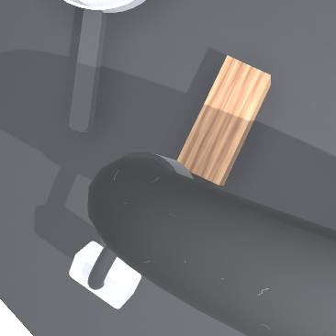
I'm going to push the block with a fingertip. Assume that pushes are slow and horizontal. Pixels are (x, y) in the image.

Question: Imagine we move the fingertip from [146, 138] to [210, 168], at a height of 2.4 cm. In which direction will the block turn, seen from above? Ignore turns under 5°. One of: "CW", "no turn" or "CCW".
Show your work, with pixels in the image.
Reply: In the image, it goes mostly right.
The center of mass is at [225, 122].
The push's line passes below the center of mass.
Pushing right, below the center of mass, turns it counterclockwise.
Answer: CCW
